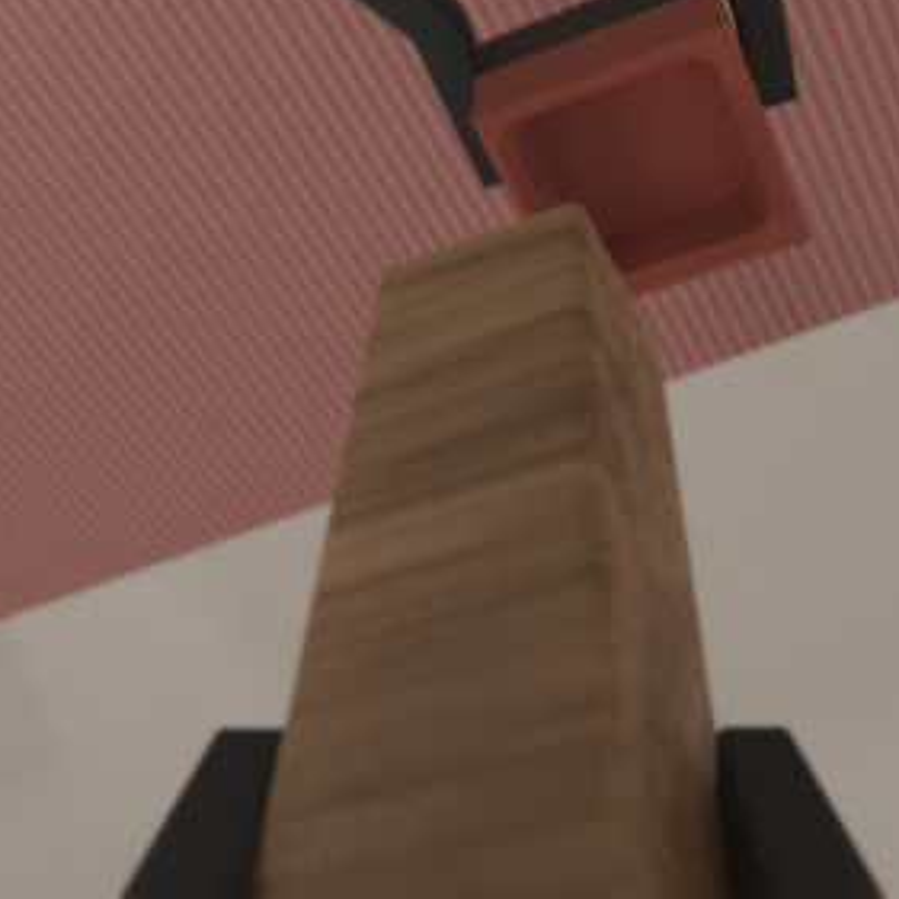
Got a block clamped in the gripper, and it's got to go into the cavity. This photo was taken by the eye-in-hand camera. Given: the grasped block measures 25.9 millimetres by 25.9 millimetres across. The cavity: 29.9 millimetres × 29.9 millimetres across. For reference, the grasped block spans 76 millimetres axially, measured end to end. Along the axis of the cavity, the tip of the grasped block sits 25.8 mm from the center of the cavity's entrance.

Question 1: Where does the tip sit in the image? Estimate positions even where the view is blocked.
(522, 313)

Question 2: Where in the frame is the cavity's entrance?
(645, 183)

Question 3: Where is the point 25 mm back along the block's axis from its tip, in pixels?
(519, 482)

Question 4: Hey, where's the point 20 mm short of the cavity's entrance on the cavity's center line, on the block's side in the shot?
(660, 268)

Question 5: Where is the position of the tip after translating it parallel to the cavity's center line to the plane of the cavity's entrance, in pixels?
(524, 198)

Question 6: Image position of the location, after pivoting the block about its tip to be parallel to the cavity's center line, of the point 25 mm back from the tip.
(518, 475)

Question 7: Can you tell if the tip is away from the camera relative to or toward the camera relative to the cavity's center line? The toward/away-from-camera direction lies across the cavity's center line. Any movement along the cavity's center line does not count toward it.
Away

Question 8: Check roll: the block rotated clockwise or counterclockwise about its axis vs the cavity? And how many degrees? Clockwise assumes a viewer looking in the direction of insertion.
1° counterclockwise

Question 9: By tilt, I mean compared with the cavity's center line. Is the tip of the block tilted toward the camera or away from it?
toward

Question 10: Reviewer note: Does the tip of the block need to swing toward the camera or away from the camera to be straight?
The tip needs to swing 2° away from the camera.

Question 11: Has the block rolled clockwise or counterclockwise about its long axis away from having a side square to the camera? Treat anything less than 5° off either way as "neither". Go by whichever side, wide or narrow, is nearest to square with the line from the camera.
Counterclockwise

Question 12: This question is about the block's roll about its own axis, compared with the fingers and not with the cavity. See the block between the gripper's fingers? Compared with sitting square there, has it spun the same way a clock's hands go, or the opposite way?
It has spun the opposite way to a clock's hands, by 25°.

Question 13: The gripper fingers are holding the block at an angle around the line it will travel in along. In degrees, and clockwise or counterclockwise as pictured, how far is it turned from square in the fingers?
25 degrees, counterclockwise
